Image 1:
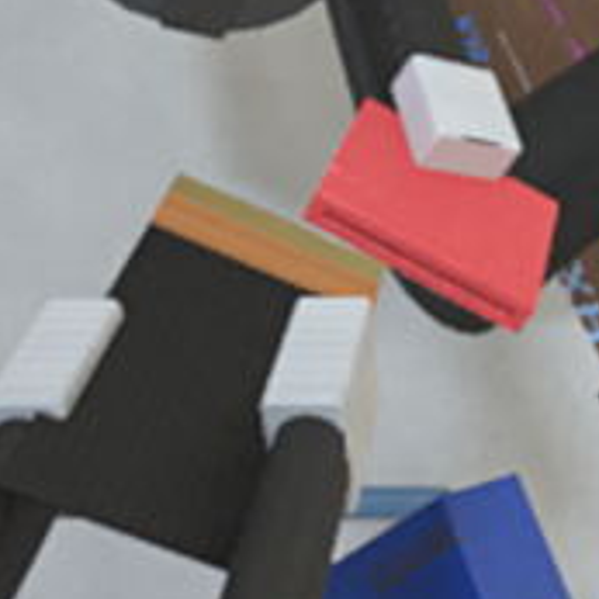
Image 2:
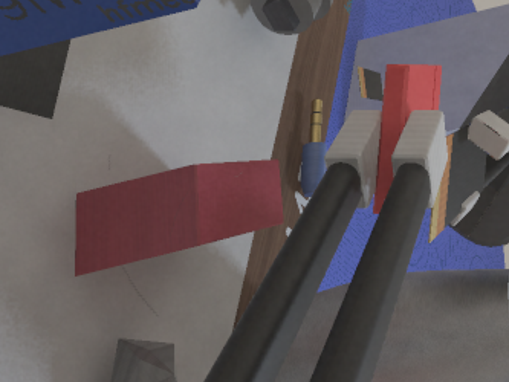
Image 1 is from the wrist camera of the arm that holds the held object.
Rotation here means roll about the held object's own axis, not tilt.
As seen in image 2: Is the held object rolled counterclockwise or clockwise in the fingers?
counterclockwise
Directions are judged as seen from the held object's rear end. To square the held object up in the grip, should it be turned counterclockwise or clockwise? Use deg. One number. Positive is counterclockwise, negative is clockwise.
29
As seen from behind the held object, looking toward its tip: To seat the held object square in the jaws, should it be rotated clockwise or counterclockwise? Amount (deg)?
counterclockwise, 29°
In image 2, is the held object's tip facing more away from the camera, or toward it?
toward
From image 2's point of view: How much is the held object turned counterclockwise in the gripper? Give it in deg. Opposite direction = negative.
29
